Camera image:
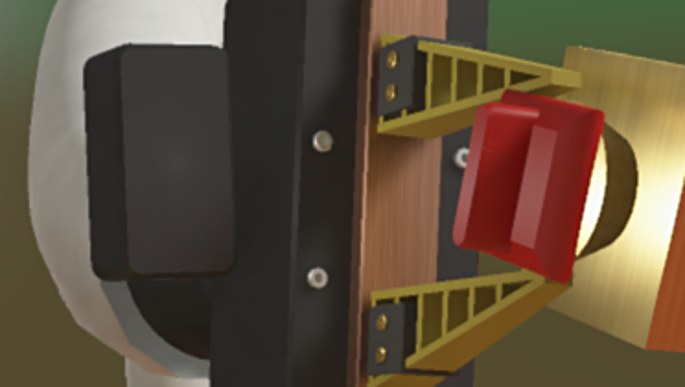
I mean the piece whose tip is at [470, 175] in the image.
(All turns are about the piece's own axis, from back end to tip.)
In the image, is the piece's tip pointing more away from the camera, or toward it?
Toward
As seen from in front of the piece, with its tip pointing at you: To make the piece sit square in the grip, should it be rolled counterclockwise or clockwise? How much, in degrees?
17° counterclockwise
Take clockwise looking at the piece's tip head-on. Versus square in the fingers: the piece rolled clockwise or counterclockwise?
Clockwise
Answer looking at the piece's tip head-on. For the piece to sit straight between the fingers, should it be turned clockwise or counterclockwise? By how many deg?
17° counterclockwise
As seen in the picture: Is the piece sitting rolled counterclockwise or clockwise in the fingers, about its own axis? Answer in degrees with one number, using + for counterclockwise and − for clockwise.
-17
